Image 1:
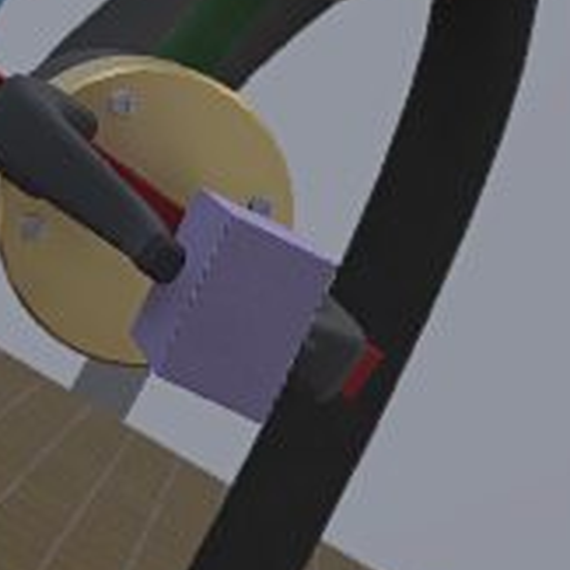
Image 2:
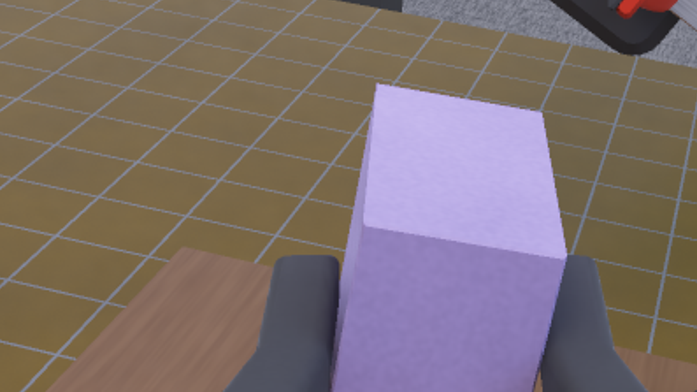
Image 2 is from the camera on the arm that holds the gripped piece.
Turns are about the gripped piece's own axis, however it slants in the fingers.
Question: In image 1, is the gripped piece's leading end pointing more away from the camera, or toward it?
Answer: Toward

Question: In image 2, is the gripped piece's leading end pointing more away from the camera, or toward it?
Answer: Away

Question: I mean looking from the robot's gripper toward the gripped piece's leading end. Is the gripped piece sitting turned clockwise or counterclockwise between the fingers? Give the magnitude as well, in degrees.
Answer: Clockwise, 11°
